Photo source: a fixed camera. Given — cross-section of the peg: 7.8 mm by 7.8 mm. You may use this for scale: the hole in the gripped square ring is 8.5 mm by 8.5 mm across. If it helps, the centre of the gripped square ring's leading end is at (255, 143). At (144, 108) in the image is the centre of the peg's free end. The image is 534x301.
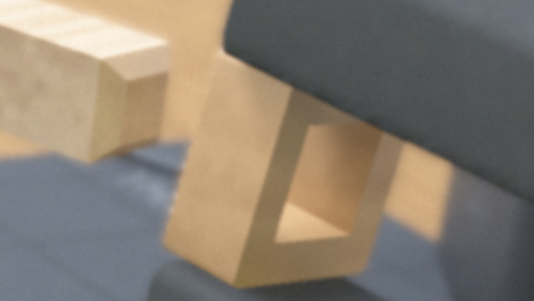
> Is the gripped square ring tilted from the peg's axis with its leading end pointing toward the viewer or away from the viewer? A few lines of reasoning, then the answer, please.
If it were straight, the gripped square ring would be seen about 57° from end-on
It's seen about 55° from end-on
Its rear end leans 57 - 55 = 2° toward the viewer, so its leading end points away from the viewer
=> away
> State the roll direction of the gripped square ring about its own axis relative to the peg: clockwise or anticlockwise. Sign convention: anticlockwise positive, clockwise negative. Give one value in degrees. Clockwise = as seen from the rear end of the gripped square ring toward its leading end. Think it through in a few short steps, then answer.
Across its leading end, its midline runs from (226, 241) to (285, 42)
Matched to the peg, that would run from (233, 239) to (278, 43)
So it's rolled about 6° clockwise
=> -6
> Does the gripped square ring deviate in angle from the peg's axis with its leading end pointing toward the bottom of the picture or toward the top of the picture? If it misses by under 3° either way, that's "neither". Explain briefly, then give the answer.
Leading end at (255, 143)
10 mm back along its center line: (362, 198)
If it were straight, that would be at (372, 184)
The difference has a component of 16.4 px toward the bottom of the picture
At about 15.01 px/mm, that's 16.4 / 15.01 = 1.1 mm
Its rear end leans asin(1.1 / 10) = 6° that way, so its leading end points toward the top of the picture
=> up
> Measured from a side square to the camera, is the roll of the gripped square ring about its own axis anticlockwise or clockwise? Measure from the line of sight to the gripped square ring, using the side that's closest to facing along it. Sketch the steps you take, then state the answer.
Across its leading end, its midline runs from (226, 241) to (285, 42)
Square to the camera, that would run from (206, 238) to (305, 47)
So it's rolled about 19° anticlockwise
=> anticlockwise
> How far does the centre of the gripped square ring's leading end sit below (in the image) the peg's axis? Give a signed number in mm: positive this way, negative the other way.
-0.2
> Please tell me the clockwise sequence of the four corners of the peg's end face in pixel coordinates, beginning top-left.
(127, 80), (170, 70), (161, 134), (119, 146)
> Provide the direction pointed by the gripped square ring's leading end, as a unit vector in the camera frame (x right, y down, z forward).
[-0.65, -0.47, 0.60]
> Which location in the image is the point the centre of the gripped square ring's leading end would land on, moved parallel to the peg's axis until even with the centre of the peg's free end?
(147, 105)
